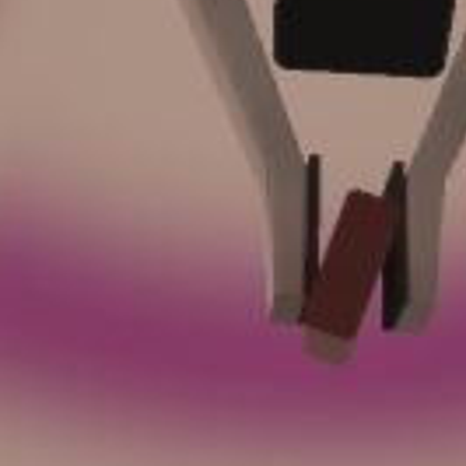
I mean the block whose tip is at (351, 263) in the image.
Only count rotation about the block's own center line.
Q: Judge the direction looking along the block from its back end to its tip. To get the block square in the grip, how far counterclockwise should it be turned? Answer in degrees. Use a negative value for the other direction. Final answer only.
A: -17
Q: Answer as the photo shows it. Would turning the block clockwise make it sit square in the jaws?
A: no
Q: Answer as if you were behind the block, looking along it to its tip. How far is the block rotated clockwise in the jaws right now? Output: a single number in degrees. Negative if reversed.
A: -17
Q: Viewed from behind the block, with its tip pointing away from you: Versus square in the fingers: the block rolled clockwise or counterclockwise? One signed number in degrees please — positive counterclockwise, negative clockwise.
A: +17
